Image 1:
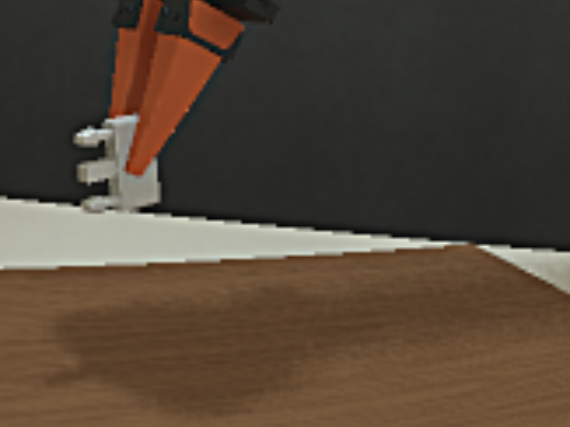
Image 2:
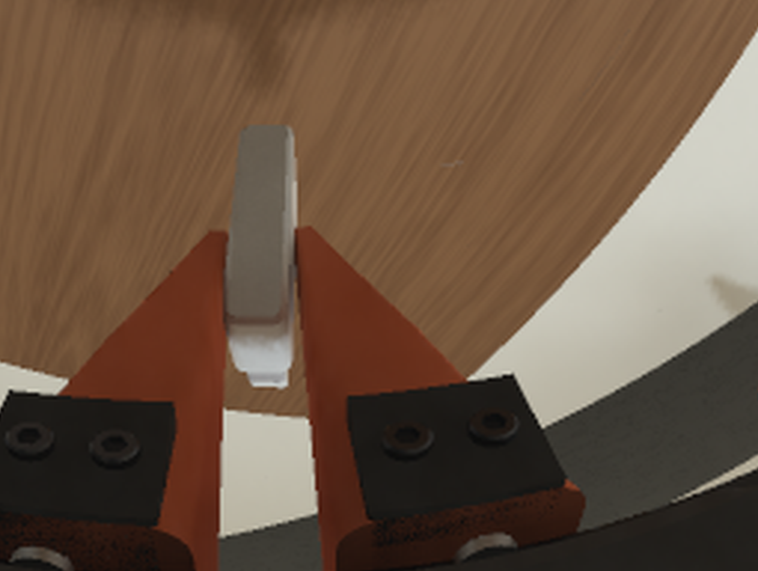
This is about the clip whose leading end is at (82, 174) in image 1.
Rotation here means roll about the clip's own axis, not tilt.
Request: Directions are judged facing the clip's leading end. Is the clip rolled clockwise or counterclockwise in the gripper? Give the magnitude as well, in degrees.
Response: Counterclockwise, 5 degrees
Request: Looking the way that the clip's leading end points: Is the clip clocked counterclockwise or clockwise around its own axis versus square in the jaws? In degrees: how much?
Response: Clockwise, 5 degrees
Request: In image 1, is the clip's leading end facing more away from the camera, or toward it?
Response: Toward
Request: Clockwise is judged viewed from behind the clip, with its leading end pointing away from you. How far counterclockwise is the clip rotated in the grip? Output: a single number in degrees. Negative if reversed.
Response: -5
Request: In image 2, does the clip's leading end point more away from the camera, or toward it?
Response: Away
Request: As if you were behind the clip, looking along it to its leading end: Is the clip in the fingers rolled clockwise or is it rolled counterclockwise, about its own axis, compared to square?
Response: Clockwise
